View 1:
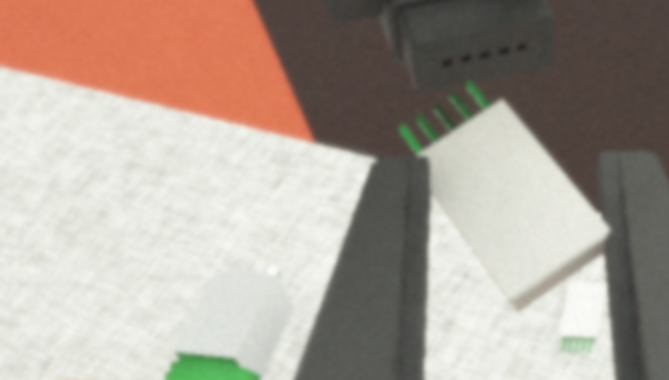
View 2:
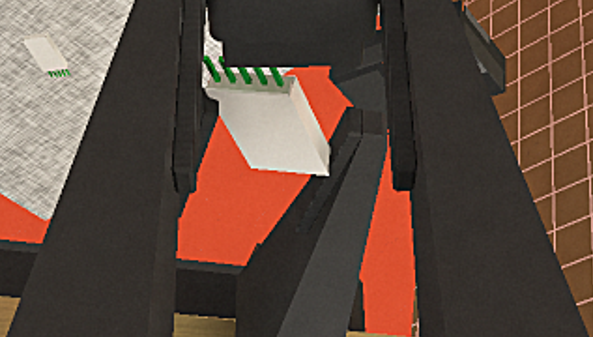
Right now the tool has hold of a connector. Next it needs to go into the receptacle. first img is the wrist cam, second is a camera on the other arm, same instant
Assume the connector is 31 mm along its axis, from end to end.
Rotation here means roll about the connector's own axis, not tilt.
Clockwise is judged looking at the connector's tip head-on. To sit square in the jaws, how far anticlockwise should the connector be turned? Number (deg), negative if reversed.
+15

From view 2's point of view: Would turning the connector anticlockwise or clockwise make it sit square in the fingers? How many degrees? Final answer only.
Anticlockwise, 15°

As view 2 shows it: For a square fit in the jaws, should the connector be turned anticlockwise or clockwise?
Anticlockwise

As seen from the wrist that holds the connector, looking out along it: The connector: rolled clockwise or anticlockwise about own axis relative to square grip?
Anticlockwise
